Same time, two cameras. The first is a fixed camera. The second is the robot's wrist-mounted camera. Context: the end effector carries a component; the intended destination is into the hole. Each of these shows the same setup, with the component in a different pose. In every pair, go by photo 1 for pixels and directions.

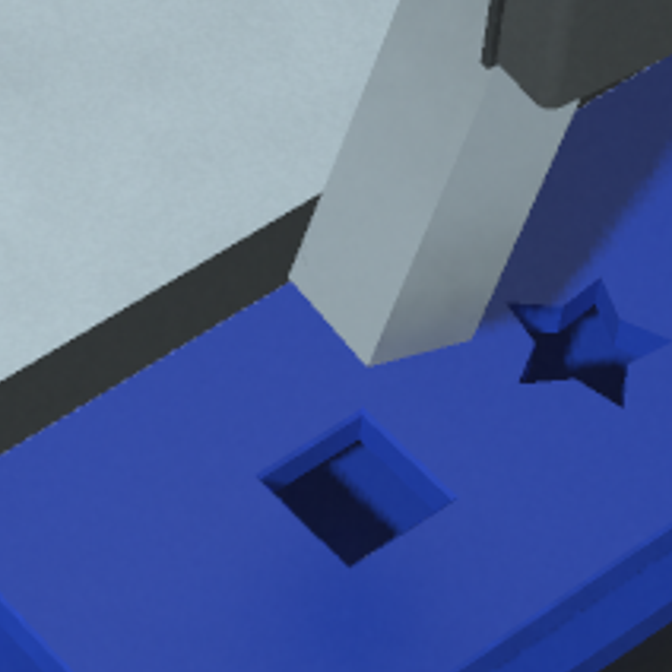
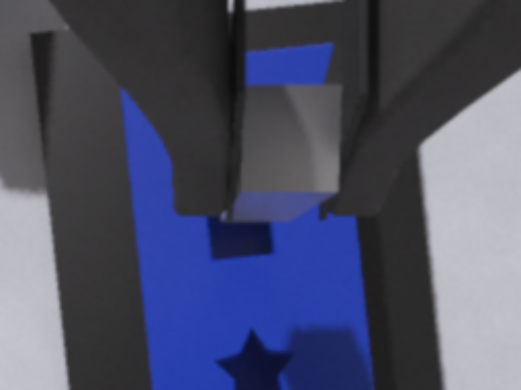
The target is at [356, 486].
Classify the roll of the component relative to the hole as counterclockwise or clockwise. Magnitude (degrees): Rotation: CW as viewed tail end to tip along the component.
clockwise, 6°
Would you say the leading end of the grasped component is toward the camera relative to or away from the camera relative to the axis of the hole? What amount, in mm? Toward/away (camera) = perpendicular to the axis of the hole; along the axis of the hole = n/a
away, 2.1 mm
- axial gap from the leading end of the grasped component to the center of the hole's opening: 24.2 mm

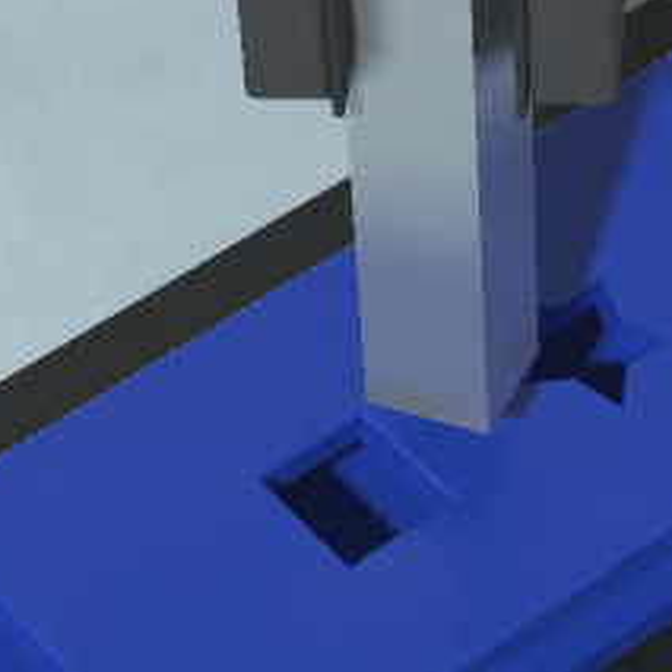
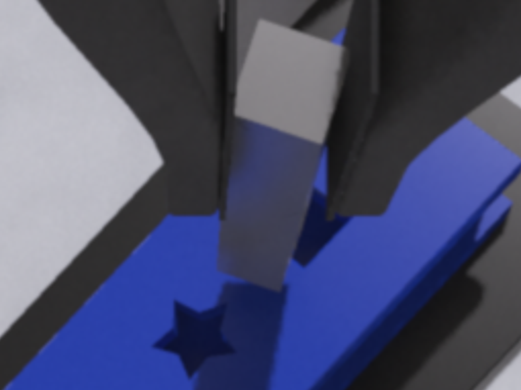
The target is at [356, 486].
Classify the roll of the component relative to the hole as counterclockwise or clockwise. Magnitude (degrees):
counterclockwise, 25°
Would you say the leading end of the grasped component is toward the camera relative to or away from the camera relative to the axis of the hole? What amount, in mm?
away, 9.2 mm
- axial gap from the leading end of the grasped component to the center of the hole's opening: 7.6 mm

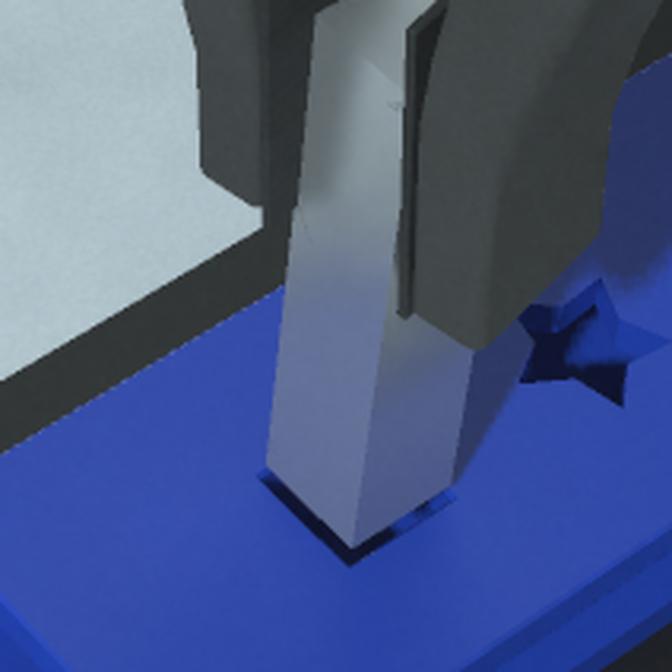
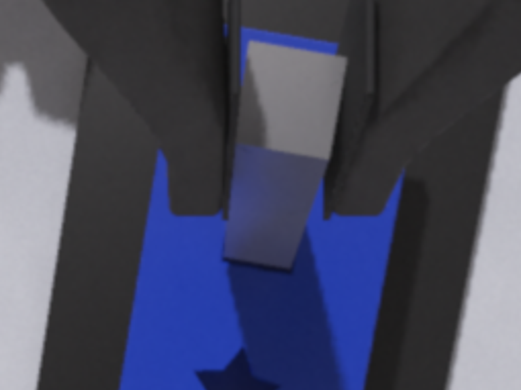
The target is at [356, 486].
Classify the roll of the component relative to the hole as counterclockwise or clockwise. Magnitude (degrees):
0°
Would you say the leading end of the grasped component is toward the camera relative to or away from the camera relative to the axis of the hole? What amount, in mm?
toward, 0.2 mm
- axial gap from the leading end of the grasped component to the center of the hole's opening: 2.0 mm

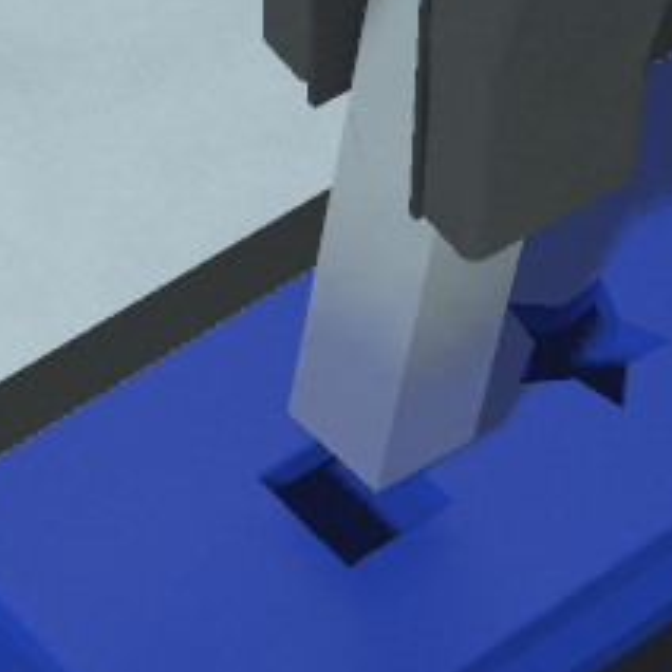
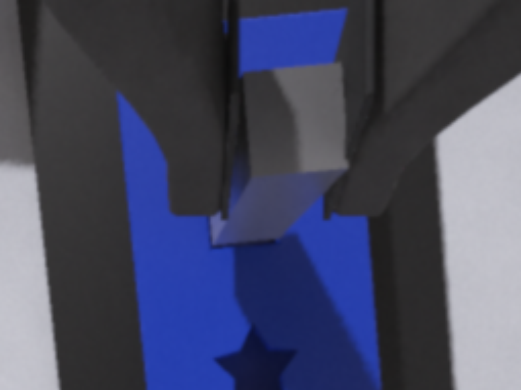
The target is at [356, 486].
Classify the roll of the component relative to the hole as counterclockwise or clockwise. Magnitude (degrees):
0°
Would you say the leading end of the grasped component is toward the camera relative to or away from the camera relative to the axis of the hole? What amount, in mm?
away, 0.8 mm
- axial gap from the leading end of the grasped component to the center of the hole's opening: 8.8 mm
